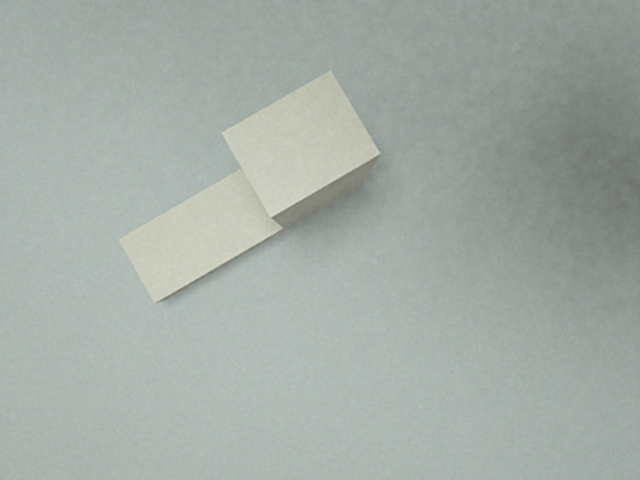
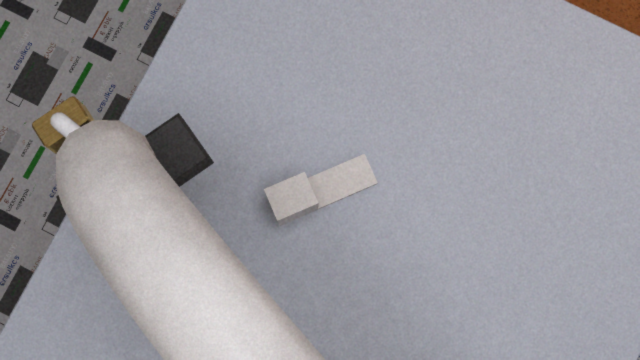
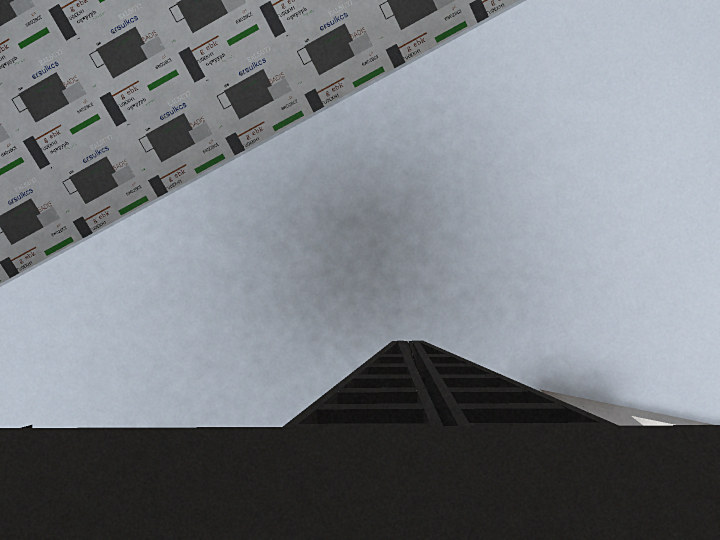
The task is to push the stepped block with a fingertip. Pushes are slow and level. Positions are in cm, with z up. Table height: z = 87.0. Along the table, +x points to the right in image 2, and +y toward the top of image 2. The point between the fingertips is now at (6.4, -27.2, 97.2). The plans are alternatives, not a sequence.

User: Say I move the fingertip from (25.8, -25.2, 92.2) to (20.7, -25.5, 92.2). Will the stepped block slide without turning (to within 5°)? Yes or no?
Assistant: No

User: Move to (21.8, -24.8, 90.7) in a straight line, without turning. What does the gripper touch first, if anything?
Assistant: The stepped block

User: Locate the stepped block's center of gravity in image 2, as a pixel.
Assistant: (303, 195)

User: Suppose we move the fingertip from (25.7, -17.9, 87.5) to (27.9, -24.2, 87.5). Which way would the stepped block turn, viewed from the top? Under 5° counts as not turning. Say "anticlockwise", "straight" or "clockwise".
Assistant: clockwise
